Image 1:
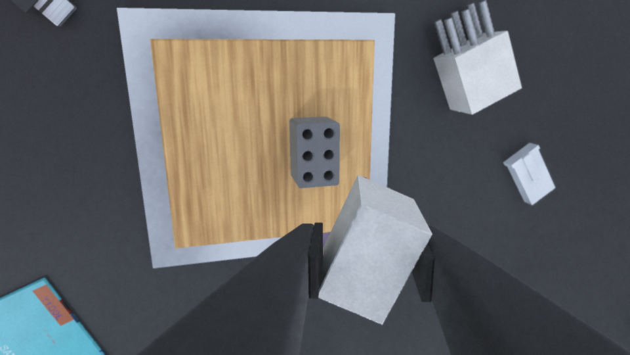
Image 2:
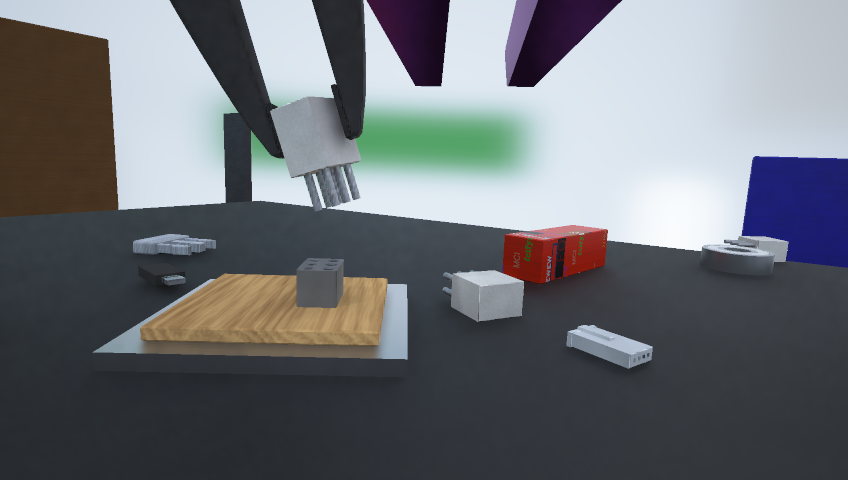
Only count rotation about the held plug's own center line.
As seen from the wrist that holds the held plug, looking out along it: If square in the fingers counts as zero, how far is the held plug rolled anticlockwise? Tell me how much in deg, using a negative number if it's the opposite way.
-24
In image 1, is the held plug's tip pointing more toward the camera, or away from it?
Away
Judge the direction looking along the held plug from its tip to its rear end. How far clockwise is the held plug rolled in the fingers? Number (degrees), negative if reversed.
-24
